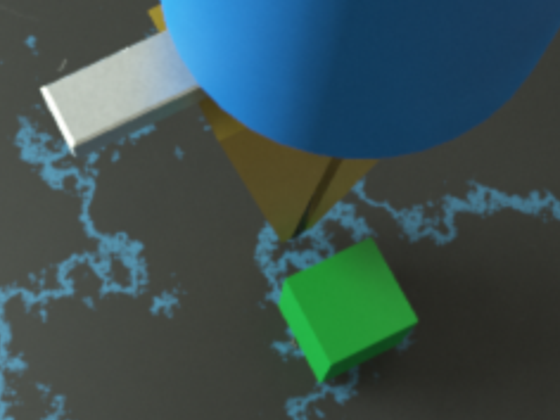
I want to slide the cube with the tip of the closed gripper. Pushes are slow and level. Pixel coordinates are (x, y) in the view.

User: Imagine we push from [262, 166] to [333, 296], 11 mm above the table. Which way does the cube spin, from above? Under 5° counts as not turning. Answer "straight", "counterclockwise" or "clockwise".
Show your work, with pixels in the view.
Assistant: In the view, it goes mostly down.
The center of mass is at [344, 312].
The push's line passes through the center of mass.
Pushing down, through the center of mass, slides it with almost no turn.
Answer: straight
